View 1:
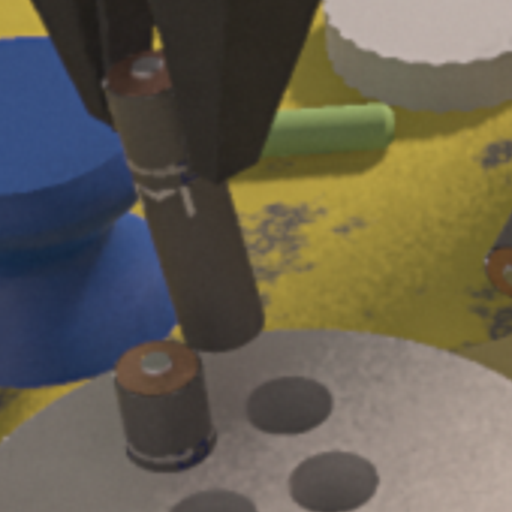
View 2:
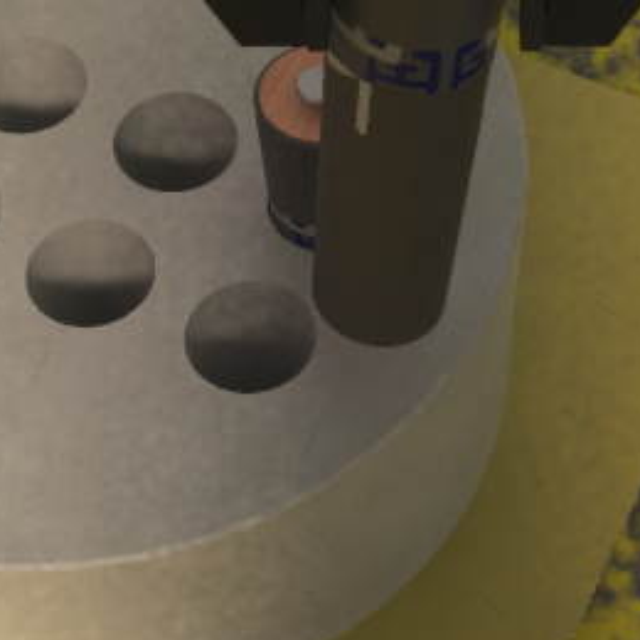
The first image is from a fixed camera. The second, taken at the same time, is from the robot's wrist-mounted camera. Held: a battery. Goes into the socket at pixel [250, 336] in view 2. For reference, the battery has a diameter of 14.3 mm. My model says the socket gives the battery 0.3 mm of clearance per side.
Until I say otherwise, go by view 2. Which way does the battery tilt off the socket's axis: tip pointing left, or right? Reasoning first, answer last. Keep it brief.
Tip at [379, 293]
30 mm back along its center line: [408, 61]
If it were straight, that would be at [367, 71]
The difference has a component of 42.3 px right
At about 11.74 px/mm, that's 42.3 / 11.74 = 3.6 mm
Its top leans asin(3.6 / 30) = 7° that way, so its tip points left
=> Left
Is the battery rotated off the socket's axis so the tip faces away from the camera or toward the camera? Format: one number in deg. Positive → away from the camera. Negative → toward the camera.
-2
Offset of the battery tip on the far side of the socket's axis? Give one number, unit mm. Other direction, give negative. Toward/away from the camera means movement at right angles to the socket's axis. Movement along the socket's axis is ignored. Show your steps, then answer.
View 2: tip at [379, 293], socket at [250, 336]
View 1: tip at [224, 328], socket at [289, 405]
Let g be the gap along the axis, d the offset away from view 2's camera, and s the offset to the right in view 2
s ≈ 14.5 mm
In view 2 it looks 1.9 mm out along the axis: 0.58 g + 0.81 d - 0.07 s = 1.9
In view 1 it looks 14.3 mm out along the axis: 0.75 g - 0.49 d + 0.45 s = 14.3
Solving: g = 8.7 mm, d = -2.6 mm
=> -2.6
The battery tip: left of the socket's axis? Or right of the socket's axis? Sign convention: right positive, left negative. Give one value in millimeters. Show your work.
Tip at [379, 293], socket at [250, 336]
Gap along the axis ≈ 8.6 mm
Pushed straight in, it lands at [381, 341]
Its miss has a component of 129.4 px right
Scale that way ≈ 8.9 px/mm
Offset = 129.4 / 8.9 = 14.5 mm
=> 14.5
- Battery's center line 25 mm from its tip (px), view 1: [188, 206]
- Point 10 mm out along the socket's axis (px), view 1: [282, 360]
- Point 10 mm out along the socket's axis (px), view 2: [238, 279]
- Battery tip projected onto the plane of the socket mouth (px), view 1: [230, 366]
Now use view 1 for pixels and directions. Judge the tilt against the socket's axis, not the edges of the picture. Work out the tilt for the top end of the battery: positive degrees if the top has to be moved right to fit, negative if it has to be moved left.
+6°
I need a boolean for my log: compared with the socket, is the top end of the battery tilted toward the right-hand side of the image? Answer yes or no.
no
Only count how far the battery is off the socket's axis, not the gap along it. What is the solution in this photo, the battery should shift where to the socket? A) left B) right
B
